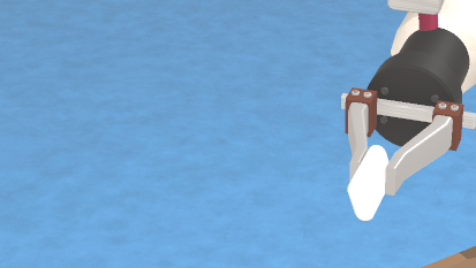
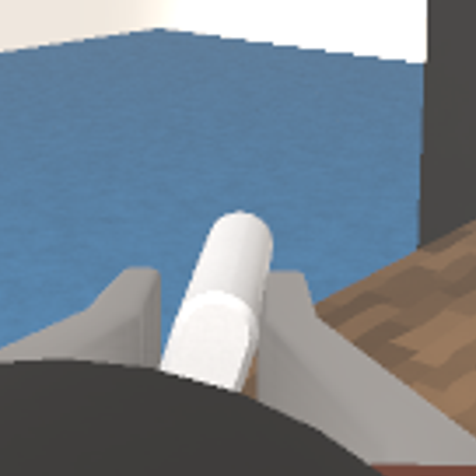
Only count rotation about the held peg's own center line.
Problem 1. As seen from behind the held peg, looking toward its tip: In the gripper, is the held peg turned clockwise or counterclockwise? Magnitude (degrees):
clockwise, 18.1°
